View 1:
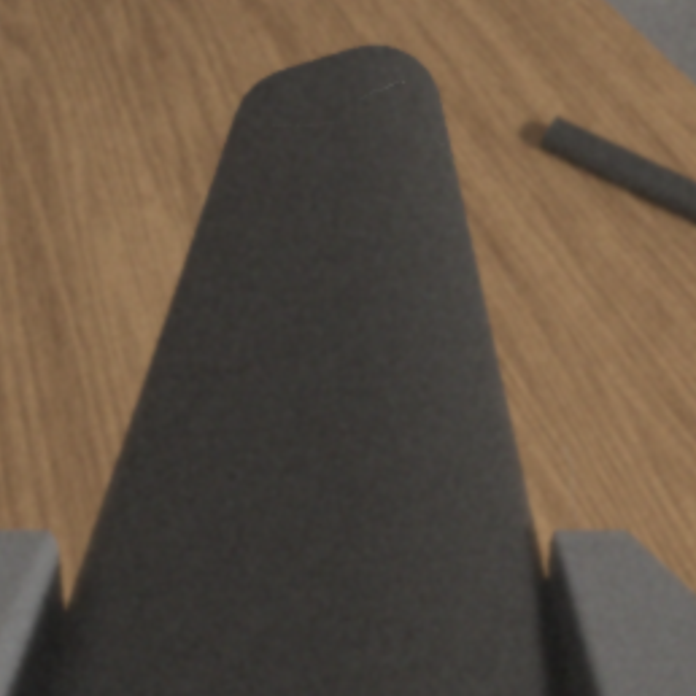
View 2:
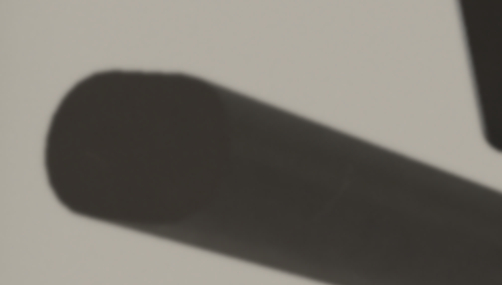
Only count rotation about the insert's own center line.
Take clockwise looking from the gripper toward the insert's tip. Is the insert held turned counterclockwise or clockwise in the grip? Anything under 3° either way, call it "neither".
counterclockwise
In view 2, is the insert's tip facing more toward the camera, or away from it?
toward
